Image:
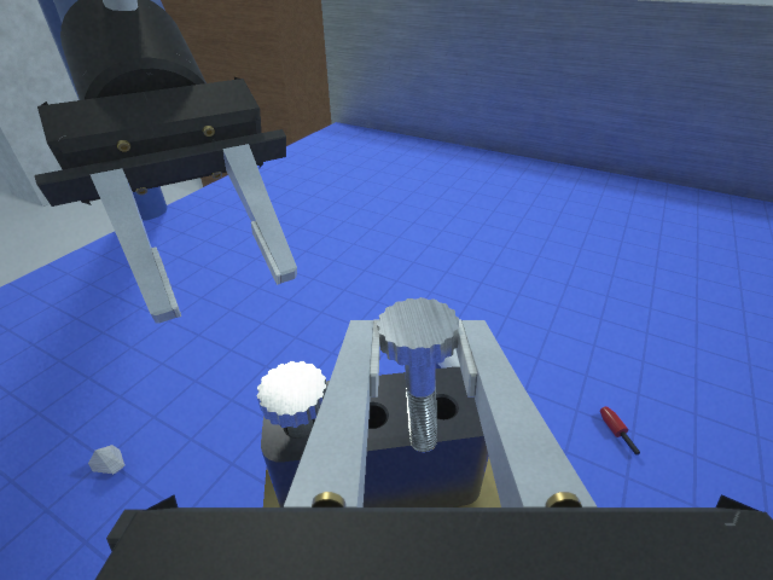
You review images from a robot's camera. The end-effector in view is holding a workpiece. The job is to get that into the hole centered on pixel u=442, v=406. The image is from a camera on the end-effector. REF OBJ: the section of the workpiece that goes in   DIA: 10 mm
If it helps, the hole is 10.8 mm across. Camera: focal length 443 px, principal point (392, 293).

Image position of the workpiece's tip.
(423, 441)
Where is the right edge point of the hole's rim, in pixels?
(456, 408)
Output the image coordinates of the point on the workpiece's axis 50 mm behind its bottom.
(418, 336)
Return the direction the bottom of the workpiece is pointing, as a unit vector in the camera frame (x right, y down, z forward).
[0.07, 0.82, 0.57]
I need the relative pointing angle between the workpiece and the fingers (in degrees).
80.0°
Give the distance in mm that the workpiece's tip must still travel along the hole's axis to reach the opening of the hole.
1 mm
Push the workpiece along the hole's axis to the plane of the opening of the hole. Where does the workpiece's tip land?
(423, 443)
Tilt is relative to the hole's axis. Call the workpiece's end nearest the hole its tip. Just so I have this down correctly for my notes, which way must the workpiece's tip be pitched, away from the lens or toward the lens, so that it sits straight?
Away
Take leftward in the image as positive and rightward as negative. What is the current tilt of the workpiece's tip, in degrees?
-4.6°
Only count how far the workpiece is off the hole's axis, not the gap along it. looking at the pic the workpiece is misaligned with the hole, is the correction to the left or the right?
to the right
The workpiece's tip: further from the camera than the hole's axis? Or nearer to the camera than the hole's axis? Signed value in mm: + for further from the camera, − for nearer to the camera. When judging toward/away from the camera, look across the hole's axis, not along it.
-18
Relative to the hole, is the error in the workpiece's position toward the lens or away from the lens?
Toward the lens
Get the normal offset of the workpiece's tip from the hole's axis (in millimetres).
19 mm
